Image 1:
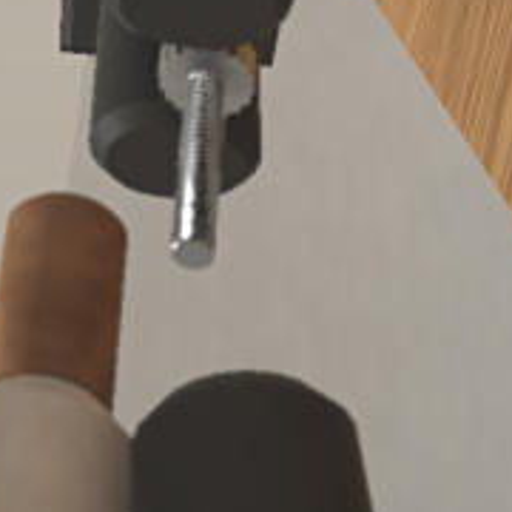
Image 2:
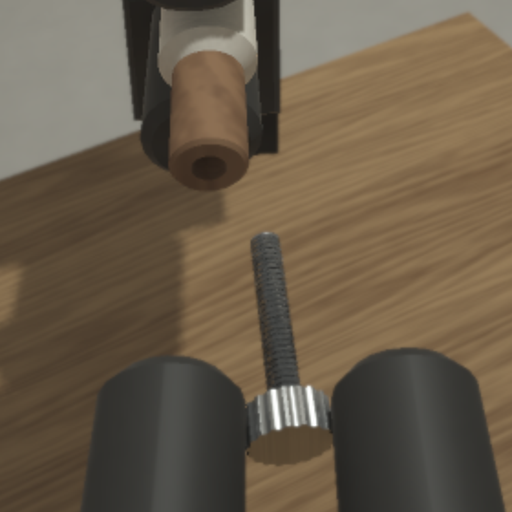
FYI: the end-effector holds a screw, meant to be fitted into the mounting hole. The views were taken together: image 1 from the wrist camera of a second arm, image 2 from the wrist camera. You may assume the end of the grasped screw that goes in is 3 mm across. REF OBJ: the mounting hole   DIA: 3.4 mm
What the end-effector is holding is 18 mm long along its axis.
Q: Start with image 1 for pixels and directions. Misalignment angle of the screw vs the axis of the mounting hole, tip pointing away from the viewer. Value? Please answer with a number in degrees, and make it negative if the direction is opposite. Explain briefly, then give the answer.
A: Tip at [192, 255]
10 mm back along its center line: [201, 136]
If it were straight, that would be at [197, 130]
The difference has a component of 5.2 px away from the viewer
At about 9.17 px/mm, that's 5.2 / 9.17 = 0.6 mm
Its tail end leans asin(0.6 / 10) = 3° that way, so its tip points toward the viewer
So: -3
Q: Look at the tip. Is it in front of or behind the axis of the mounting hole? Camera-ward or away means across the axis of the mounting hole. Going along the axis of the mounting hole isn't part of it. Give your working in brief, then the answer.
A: Image 1: tip at [192, 255], mounting hole at [68, 226]
Image 2: tip at [264, 240], mounting hole at [209, 168]
Let g be the gap along the axis, d the offset away from image 1's camera, and s the offset to the right in image 1
s ≈ 8.0 mm
In image 1 it looks -0.5 mm out along the axis: 0.82 g - 0.57 d + 0.03 s = -0.5
In image 2 it looks 5.3 mm across the axis (right is positive): 1.0 d + 0.04 s = 5.3
Solving: g = 2.6 mm, d = 5.0 mm
So: behind
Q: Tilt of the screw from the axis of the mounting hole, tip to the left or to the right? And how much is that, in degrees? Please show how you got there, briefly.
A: Tip at [192, 255]
10 mm back along its center line: [201, 136]
If it were straight, that would be at [197, 130]
The difference has a component of 4.8 px to the right
At about 14.17 px/mm, that's 4.8 / 14.17 = 0.3 mm
Its tail end leans asin(0.3 / 10) = 2° that way, so its tip points to the left
So: left, 2°
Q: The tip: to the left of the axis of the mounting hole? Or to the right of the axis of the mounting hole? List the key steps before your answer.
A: Tip at [192, 255], mounting hole at [68, 226]
Gap along the axis ≈ 2.5 mm
Pushed straight in, it lands at [190, 290]
Its miss has a component of 127.6 px to the right
Scale that way ≈ 15.96 px/mm
Offset = 127.6 / 15.96 = 8.0 mm
So: right
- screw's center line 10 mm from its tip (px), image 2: [278, 344]
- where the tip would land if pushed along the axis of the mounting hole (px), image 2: [263, 217]
